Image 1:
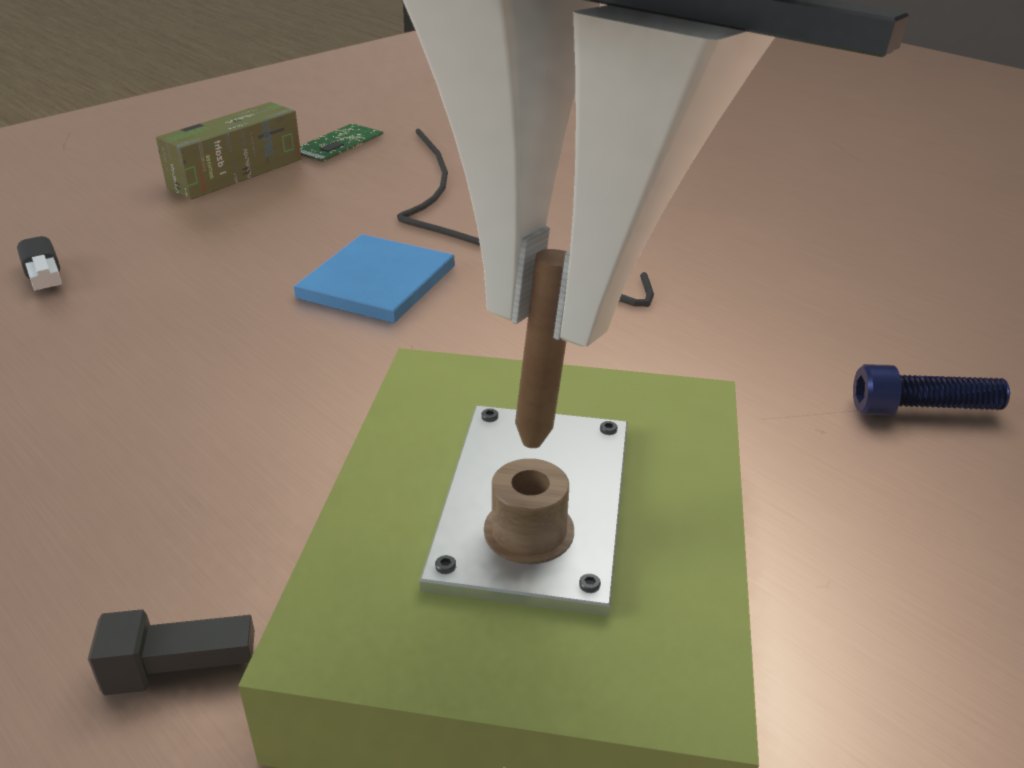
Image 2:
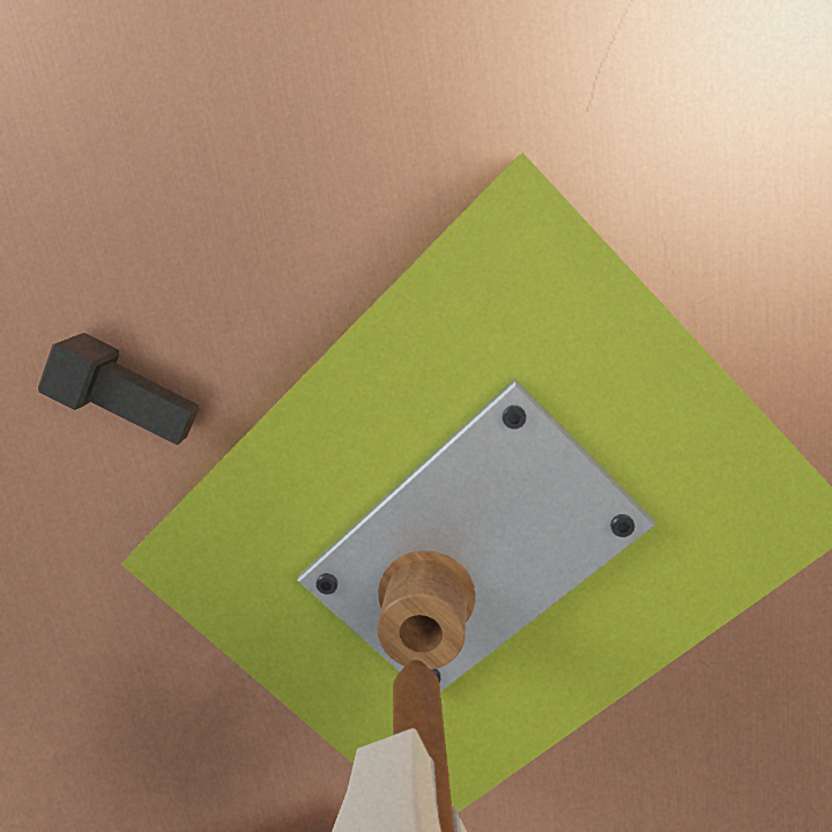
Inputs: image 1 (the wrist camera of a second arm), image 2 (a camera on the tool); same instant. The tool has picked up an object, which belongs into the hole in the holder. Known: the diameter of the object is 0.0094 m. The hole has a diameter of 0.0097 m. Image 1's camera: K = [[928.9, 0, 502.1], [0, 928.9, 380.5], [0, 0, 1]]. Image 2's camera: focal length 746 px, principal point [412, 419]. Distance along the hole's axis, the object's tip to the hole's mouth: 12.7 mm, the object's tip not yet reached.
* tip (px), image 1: [531, 443]
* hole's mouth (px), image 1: [530, 482]
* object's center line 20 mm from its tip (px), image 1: [541, 371]
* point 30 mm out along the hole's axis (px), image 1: [533, 385]
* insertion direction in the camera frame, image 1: [-0.01, 0.82, 0.58]
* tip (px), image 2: [415, 669]
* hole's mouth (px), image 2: [420, 633]
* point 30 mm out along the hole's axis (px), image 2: [406, 728]
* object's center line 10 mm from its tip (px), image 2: [417, 701]
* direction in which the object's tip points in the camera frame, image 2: [-0.03, -0.29, 0.96]
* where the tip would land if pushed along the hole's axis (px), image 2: [420, 633]
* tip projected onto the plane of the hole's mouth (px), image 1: [530, 482]
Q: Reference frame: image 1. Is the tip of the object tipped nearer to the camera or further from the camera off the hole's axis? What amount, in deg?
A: 5 degrees nearer
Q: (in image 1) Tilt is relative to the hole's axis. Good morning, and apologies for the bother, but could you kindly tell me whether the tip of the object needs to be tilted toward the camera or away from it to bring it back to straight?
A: Away
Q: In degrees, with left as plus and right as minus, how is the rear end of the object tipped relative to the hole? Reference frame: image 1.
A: -5°
